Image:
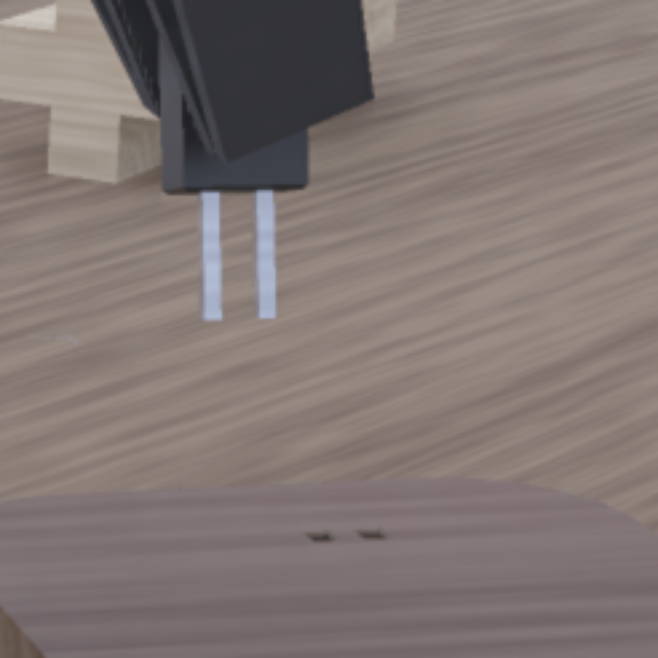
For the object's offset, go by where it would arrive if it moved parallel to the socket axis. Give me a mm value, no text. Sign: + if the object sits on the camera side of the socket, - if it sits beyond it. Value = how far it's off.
7
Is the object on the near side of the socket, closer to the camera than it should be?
Yes
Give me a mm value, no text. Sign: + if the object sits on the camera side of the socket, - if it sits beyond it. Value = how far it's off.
7
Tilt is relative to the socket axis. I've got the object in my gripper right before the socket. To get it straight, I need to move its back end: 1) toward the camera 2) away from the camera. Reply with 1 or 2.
1
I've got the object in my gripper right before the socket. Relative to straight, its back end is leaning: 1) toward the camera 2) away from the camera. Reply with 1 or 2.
2
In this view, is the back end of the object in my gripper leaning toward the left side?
Yes
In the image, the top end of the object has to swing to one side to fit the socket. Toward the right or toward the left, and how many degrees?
Toward the right, 5°
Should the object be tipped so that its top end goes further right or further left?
right
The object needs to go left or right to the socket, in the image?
Right
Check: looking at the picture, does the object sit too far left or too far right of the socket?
Too far left
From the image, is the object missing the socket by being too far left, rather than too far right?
Yes
